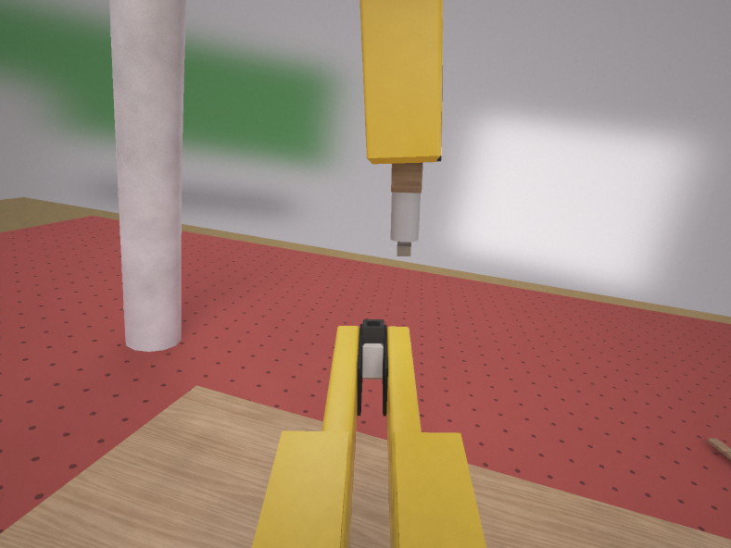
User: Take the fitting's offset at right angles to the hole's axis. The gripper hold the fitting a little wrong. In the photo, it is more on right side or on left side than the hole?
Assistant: Right side
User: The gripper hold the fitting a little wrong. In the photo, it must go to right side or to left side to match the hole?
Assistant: Left side
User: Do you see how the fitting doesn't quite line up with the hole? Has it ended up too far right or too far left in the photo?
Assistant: It's ended up too far right.
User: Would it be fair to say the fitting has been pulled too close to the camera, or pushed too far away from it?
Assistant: pulled
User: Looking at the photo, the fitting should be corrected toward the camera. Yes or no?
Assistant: No
